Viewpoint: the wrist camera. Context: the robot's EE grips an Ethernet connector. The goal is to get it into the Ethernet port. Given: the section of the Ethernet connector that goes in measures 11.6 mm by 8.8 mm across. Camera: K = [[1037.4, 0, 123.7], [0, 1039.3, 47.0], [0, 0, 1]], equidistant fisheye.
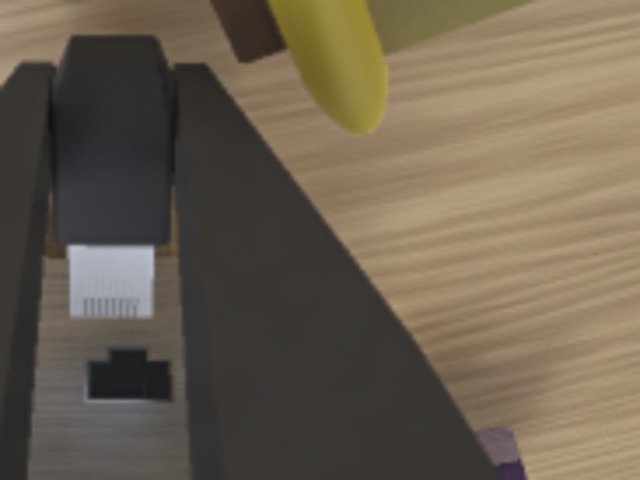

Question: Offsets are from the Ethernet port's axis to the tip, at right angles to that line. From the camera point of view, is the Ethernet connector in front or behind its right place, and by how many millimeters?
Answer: Behind, 8.6 mm
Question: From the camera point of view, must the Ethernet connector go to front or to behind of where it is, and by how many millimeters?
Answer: To front, 8.6 mm
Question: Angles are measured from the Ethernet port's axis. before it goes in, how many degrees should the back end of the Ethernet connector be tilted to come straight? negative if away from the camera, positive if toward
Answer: +8°
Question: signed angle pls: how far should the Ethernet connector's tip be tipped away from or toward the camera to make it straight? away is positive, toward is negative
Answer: +8°
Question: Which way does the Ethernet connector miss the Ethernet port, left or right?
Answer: left
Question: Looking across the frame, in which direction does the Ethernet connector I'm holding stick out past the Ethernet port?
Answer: To the left.
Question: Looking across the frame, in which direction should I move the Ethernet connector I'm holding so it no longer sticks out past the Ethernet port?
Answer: To the right.
